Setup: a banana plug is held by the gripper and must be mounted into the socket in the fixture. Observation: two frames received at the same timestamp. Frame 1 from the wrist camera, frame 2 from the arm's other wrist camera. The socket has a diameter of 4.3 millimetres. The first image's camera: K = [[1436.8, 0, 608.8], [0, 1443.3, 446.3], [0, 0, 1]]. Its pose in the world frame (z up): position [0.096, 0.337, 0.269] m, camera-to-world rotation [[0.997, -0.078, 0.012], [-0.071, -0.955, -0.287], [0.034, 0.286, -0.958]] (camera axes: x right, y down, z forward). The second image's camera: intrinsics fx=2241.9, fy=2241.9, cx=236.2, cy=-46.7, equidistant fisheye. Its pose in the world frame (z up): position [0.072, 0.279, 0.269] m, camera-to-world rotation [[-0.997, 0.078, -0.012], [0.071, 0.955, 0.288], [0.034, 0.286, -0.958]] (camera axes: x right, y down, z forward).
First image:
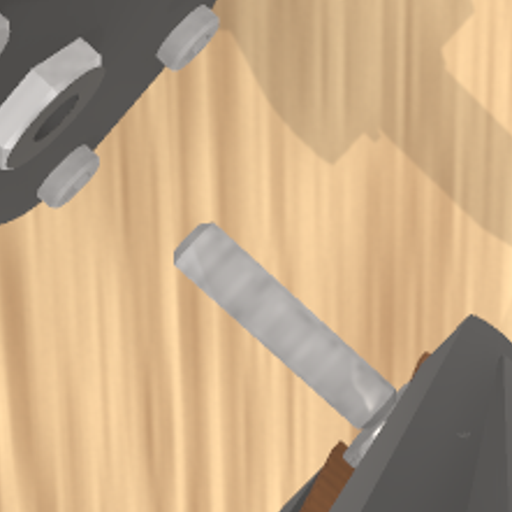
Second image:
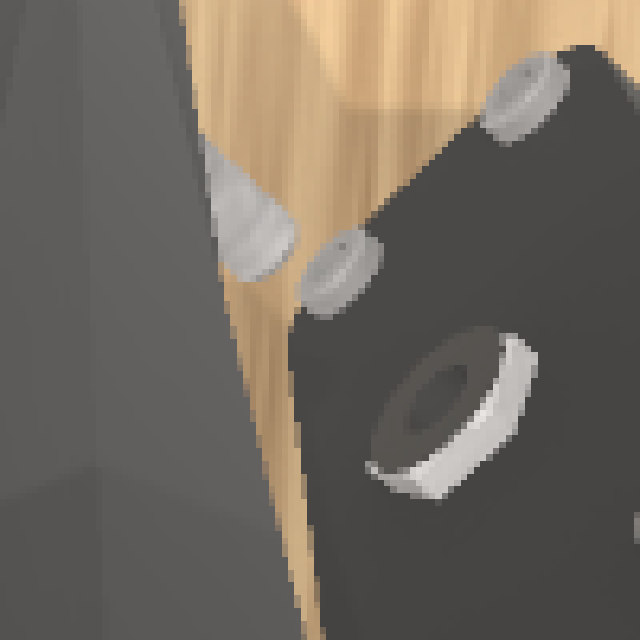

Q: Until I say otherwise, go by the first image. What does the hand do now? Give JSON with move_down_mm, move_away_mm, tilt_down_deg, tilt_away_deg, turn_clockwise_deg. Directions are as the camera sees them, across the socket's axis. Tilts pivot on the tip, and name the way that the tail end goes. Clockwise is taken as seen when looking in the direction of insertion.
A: {"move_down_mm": -0.1, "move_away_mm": 0.0, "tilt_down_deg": 0, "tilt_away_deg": 0, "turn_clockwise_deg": 0}
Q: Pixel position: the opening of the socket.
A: (55, 117)
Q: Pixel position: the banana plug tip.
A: (187, 237)
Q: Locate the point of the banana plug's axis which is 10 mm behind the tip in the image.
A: (298, 337)
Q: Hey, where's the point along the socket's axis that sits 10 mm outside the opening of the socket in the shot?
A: (172, 222)
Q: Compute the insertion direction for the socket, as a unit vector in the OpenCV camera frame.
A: [-0.72, -0.66, -0.22]
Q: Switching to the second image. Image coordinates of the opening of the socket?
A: (436, 399)
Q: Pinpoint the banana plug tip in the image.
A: (277, 258)
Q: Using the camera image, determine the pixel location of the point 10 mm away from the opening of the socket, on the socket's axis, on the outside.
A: (296, 277)
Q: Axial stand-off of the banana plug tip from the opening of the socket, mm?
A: 11.4 mm
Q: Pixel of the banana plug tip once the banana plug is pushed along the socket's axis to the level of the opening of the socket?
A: (438, 398)
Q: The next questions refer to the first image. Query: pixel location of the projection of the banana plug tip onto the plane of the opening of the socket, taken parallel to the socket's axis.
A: (54, 119)
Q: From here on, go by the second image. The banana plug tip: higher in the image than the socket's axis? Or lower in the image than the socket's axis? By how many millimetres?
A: 0.1 mm higher
